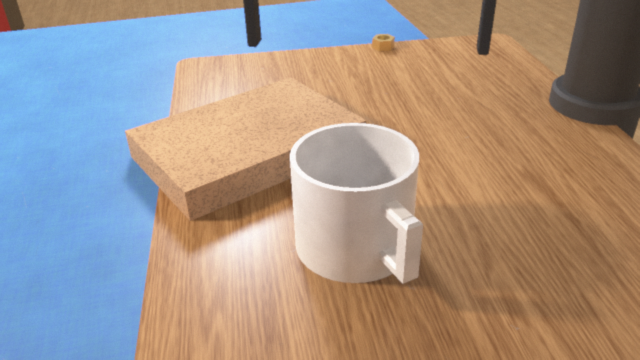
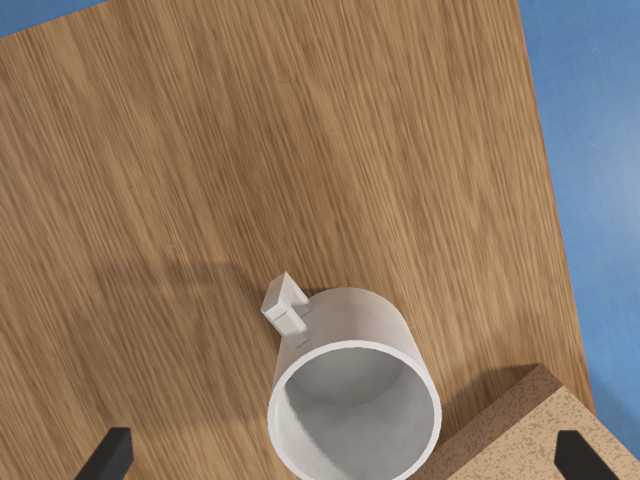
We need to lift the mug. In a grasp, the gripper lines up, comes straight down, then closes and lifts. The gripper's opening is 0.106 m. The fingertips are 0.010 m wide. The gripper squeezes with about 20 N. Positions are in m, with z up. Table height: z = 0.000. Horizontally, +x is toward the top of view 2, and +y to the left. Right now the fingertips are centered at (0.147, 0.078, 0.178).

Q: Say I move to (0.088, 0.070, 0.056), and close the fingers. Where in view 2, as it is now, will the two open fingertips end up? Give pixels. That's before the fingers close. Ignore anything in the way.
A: (248, 387) and (441, 388)

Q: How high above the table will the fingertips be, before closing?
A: 0.056 m

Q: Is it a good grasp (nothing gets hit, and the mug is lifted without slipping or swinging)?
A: Yes.
